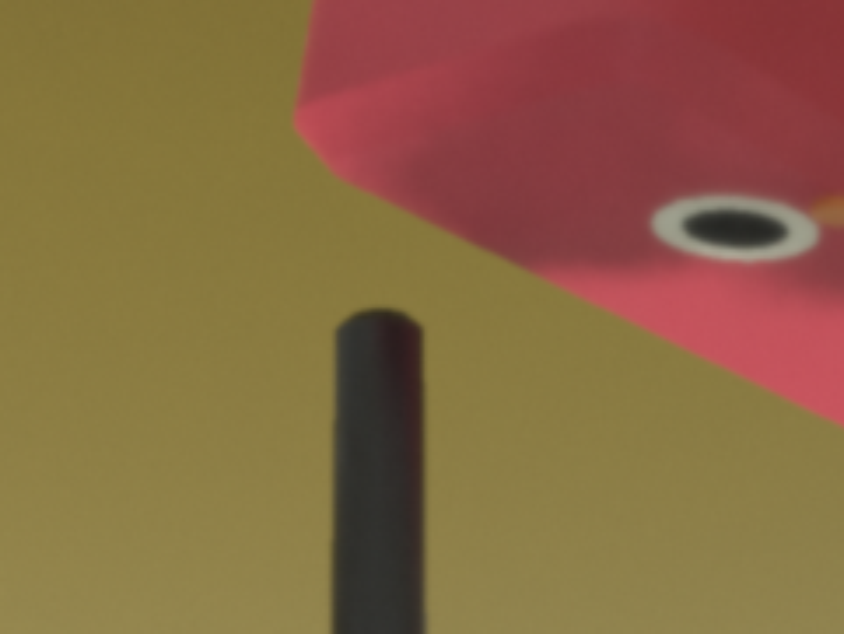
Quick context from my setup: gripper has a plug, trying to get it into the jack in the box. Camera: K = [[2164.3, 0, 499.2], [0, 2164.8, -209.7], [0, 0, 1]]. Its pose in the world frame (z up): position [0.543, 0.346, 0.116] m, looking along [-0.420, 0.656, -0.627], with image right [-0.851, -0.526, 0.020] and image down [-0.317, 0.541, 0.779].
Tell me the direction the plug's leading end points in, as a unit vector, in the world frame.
[0.07, -0.10, -0.99]
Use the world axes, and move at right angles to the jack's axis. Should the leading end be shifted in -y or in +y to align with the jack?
-y
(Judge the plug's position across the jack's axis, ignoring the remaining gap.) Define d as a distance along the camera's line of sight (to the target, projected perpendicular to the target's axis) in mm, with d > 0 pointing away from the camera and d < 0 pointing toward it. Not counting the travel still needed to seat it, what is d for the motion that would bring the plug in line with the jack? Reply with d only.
-10.8
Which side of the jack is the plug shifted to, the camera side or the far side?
The far side, 10.8 mm.
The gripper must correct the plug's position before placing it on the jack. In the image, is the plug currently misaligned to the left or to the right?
To the left
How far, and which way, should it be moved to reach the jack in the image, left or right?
14.7 mm right
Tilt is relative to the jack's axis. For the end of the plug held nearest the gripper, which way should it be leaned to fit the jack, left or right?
left
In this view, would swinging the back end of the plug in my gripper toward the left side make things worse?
No
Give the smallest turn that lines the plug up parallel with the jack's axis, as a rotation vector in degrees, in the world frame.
[-4, 6, -1]
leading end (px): [379, 318]
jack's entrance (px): [735, 228]
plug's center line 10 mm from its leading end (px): [378, 548]
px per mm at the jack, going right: 24.6
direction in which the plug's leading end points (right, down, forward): [-0.03, -0.85, 0.53]
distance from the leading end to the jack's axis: 18.3 mm
